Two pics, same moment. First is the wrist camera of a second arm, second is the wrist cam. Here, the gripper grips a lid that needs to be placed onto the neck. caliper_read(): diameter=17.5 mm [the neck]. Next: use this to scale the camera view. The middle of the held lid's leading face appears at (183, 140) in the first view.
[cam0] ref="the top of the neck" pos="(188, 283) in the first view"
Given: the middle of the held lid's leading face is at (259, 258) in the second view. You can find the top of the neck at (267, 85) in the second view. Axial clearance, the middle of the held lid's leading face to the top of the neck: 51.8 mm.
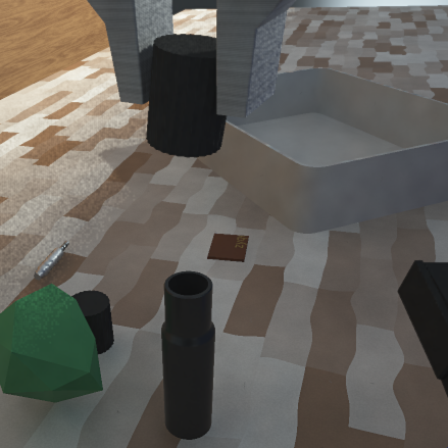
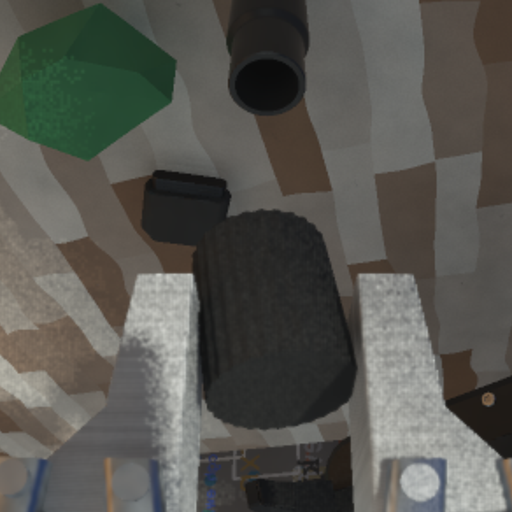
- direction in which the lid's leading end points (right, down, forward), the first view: [-0.06, 0.75, 0.66]
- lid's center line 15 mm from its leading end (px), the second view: (272, 330)
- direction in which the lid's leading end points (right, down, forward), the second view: [-0.15, -0.84, 0.53]
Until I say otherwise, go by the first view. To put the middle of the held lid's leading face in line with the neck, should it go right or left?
right
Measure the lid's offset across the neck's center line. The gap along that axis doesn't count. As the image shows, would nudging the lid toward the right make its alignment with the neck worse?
No
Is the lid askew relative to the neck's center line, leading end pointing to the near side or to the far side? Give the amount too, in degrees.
4.4° to the far side
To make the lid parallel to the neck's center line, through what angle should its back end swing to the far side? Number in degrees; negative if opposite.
4.4
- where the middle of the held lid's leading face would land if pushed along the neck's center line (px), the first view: (184, 284)
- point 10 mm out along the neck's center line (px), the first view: (188, 260)
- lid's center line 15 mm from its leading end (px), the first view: (190, 88)
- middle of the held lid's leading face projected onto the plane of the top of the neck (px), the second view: (263, 89)
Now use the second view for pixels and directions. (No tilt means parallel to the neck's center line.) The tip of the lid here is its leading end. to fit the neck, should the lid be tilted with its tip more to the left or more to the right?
right
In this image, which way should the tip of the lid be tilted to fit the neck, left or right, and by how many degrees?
Right, 8.5 degrees
